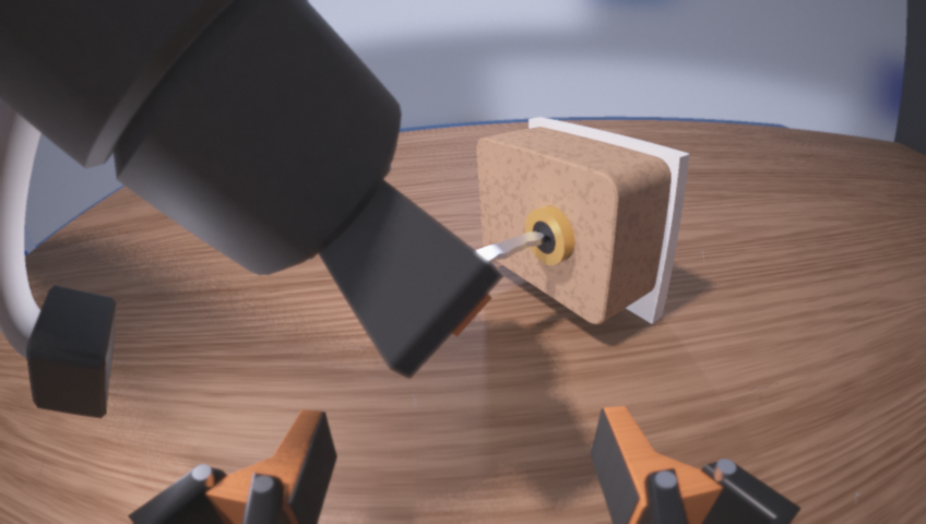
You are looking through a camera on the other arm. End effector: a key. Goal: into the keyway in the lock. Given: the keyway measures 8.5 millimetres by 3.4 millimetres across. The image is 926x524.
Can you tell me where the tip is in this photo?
(542, 236)

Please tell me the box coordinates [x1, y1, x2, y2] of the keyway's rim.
[536, 230, 551, 245]

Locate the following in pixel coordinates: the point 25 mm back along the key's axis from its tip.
(490, 255)

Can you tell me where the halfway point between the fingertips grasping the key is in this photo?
(441, 285)

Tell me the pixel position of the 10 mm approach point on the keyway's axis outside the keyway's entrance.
(524, 245)

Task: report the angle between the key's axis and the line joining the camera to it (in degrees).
53°

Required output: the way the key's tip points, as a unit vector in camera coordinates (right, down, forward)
[0.84, -0.31, 0.44]

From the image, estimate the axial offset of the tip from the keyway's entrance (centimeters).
0.02 cm

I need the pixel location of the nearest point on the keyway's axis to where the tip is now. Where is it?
(543, 237)

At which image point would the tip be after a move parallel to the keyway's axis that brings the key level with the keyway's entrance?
(542, 236)

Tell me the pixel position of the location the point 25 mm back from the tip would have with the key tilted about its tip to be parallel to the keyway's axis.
(490, 256)

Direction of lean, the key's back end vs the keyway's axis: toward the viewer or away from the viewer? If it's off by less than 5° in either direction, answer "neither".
neither

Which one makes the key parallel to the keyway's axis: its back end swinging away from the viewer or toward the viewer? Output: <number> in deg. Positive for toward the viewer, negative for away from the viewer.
-1
